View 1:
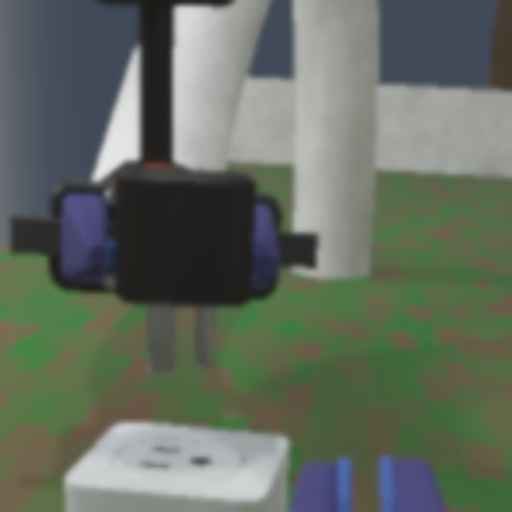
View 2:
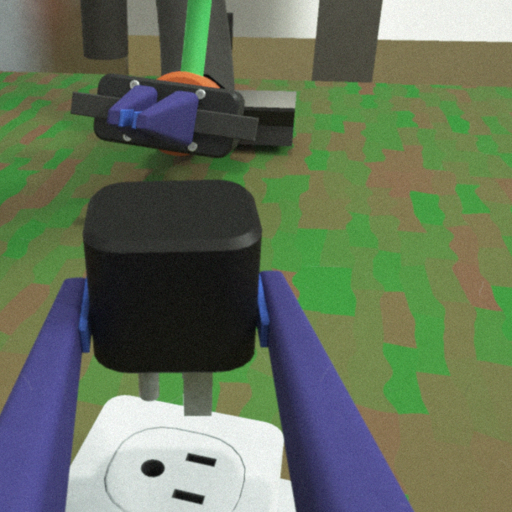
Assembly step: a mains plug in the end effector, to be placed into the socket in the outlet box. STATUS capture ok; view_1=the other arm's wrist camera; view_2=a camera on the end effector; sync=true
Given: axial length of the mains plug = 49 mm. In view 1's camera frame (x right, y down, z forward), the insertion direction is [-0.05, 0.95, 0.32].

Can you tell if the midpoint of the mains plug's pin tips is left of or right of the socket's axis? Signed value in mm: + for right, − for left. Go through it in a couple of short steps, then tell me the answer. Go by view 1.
Tip at (180,367), socket at (179,459)
Gap along the axis ≈ 25.1 mm
Pushed straight in, it lands at (179,459)
Its miss has a component of 0.1 px right
Scale that way ≈ 3.8 px/mm
Offset = 0.1 / 3.8 = 0.0 mm
Final answer: 0.0
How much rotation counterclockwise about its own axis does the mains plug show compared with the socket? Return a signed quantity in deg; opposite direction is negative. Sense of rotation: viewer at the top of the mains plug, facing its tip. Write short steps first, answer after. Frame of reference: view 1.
Across its tip, its midline runs from (148,366) to (212,367)
Matched to the socket, that would run from (149,364) to (212,369)
So it's rolled about 17° counterclockwise
Final answer: 17
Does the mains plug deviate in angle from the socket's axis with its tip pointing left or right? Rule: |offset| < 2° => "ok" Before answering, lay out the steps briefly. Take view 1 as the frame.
Tip at (180,367)
30 mm back along its center line: (183,250)
If it were straight, that would be at (182,250)
The difference has a component of 0.8 px right
At about 4.03 px/mm, that's 0.8 / 4.03 = 0.2 mm
Its top leans asin(0.2 / 30) = 0° that way
Final answer: ok
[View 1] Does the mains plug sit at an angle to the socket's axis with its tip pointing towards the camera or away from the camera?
Towards
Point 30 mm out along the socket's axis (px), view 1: (181,349)
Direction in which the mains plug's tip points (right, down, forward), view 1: [-0.05, 0.96, 0.28]
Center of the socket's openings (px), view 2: (175,473)
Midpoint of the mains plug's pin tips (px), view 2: (174,395)
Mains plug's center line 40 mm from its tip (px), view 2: (171,248)
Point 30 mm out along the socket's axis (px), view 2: (174,378)
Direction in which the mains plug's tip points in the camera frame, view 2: [0.04, 0.85, 0.52]
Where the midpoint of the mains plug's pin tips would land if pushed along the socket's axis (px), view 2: (174,473)
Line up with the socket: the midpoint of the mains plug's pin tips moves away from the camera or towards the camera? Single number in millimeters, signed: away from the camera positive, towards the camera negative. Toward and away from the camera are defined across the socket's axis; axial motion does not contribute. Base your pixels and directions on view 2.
0.2
